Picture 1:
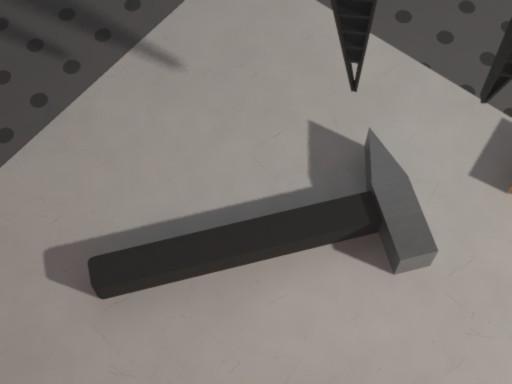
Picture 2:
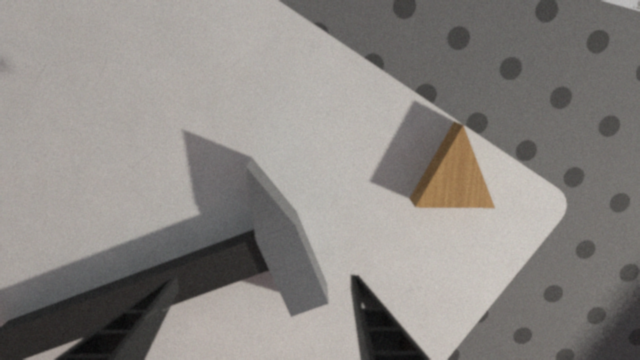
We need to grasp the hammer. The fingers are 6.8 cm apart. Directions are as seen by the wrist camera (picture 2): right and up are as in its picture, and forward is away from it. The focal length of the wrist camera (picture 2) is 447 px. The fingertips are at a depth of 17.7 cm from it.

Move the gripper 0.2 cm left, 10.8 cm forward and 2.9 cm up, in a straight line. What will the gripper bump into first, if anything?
The table
